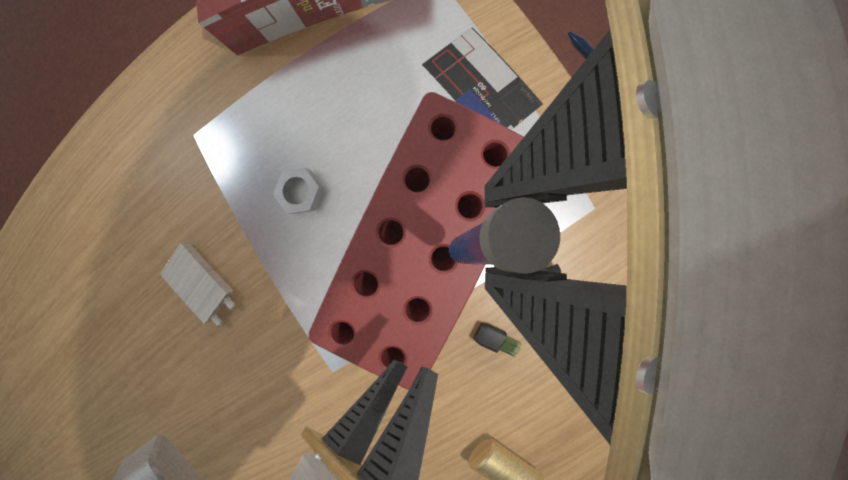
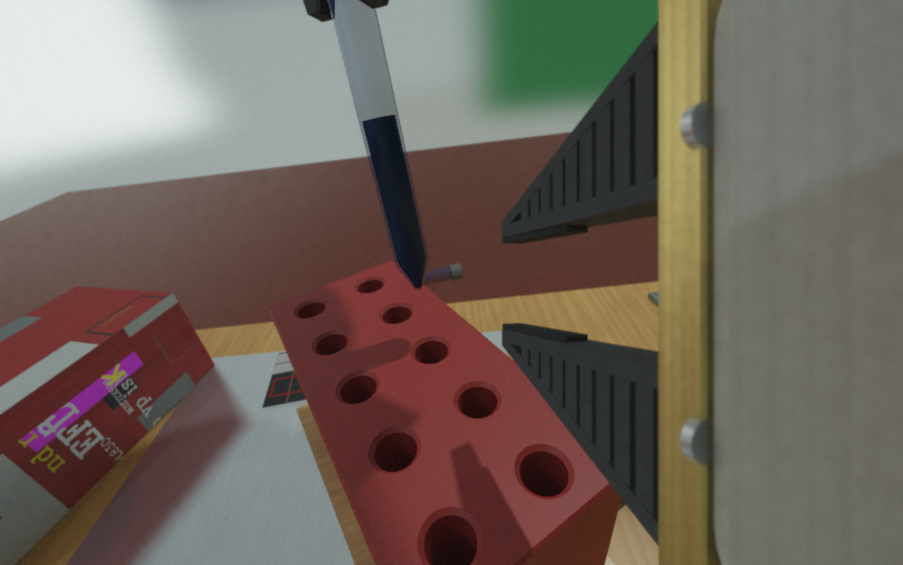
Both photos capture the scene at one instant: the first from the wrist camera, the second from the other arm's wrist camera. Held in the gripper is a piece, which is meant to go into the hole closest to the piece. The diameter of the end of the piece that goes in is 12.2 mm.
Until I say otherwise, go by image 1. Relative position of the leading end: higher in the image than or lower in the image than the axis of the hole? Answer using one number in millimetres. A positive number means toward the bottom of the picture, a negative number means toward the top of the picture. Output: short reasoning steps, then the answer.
Leading end at (460, 250), hole at (443, 259)
Gap along the axis ≈ 22.9 mm
Pushed straight in, it lands at (456, 246)
Its miss has a component of 12.2 px toward the top of the picture
Scale that way ≈ 1.92 px/mm
Offset = 12.2 / 1.92 = 6.4 mm
So: -6.4
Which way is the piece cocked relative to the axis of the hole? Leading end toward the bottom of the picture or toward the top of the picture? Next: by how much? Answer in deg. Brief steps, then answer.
Leading end at (460, 250)
50 mm back along its center line: (477, 246)
If it were straight, that would be at (471, 261)
The difference has a component of 15.3 px toward the top of the picture
At about 2.96 px/mm, that's 15.3 / 2.96 = 5.2 mm
Its rear end leans asin(5.2 / 50) = 6° that way, so its leading end points toward the bottom of the picture
So: Down, 6°
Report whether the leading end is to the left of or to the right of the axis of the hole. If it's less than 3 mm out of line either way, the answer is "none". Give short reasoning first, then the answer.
Leading end at (460, 250), hole at (443, 259)
Gap along the axis ≈ 22.9 mm
Pushed straight in, it lands at (456, 246)
Its miss has a component of 12.9 px to the right
Scale that way ≈ 1.93 px/mm
Offset = 12.9 / 1.93 = 6.7 mm
So: Right
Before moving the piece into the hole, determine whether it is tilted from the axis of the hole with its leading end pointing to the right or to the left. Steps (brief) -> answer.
Leading end at (460, 250)
50 mm back along its center line: (477, 246)
If it were straight, that would be at (471, 261)
The difference has a component of 5.9 px to the right
At about 2.94 px/mm, that's 5.9 / 2.94 = 2.0 mm
Its rear end leans asin(2.0 / 50) = 2° that way, so its leading end points to the left
So: Left
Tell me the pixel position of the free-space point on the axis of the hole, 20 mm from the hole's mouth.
(445, 263)
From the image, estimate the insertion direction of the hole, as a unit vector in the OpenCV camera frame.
[0.01, -0.04, 1.00]
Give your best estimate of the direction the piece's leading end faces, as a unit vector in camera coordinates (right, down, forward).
[-0.03, 0.06, 1.00]
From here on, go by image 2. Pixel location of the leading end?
(418, 288)
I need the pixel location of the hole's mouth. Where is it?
(430, 349)
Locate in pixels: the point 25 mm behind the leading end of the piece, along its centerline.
(404, 226)
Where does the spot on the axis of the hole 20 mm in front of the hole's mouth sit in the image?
(423, 308)
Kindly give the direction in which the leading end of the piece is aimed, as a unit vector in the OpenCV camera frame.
[0.17, 0.87, 0.46]
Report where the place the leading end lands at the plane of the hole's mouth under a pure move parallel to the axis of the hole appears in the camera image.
(426, 334)
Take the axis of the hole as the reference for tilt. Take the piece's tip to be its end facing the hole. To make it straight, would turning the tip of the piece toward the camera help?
No
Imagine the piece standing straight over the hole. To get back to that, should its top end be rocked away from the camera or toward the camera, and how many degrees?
Toward the camera, 6 degrees.
